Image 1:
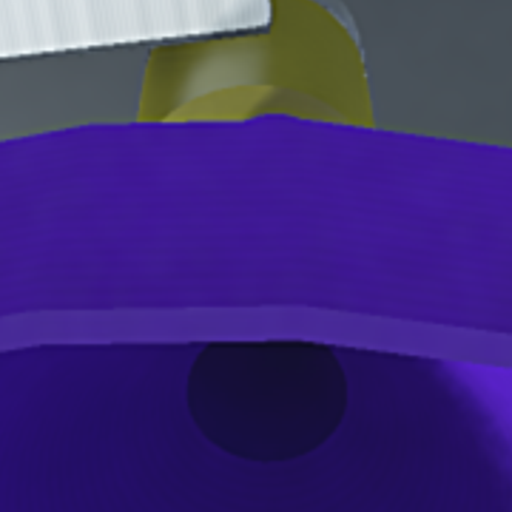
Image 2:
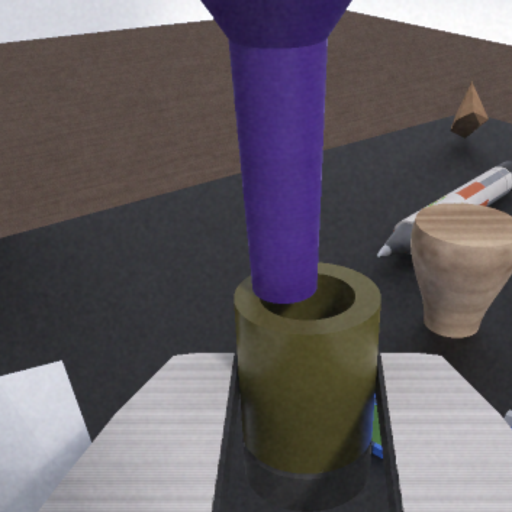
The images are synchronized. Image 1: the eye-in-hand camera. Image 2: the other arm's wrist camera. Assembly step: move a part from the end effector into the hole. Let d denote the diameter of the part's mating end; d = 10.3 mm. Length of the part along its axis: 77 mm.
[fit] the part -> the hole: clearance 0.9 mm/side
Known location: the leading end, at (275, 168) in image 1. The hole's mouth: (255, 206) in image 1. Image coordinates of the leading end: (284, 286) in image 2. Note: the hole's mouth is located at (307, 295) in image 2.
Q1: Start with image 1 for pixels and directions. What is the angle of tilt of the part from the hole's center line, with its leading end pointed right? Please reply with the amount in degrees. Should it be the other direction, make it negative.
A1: +2

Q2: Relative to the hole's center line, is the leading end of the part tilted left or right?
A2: Right

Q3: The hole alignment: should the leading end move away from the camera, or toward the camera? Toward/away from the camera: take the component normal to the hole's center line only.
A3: Away

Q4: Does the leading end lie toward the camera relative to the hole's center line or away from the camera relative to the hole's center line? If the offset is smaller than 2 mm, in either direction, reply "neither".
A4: Toward

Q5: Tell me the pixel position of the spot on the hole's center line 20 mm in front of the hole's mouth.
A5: (255, 350)

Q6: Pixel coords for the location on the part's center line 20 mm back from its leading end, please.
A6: (270, 306)

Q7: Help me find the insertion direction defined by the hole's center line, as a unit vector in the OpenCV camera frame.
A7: [0.01, -0.41, 0.91]

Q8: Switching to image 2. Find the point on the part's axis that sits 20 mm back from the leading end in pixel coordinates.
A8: (280, 130)

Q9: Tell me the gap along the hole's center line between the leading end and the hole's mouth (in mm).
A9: 0.3 mm

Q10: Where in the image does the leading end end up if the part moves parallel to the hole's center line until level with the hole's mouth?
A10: (284, 288)

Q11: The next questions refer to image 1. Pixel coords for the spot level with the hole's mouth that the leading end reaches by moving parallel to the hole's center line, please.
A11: (275, 166)
